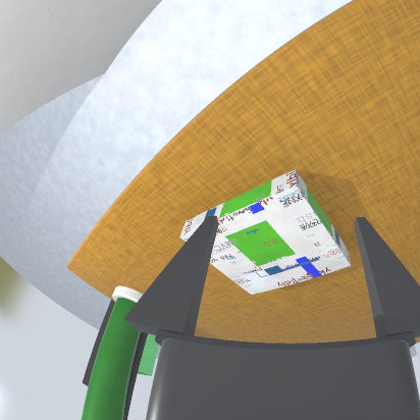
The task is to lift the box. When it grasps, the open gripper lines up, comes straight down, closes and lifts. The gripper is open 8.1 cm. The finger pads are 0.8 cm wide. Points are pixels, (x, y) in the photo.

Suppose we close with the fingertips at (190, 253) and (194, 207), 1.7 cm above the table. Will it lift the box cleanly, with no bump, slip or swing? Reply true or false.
false
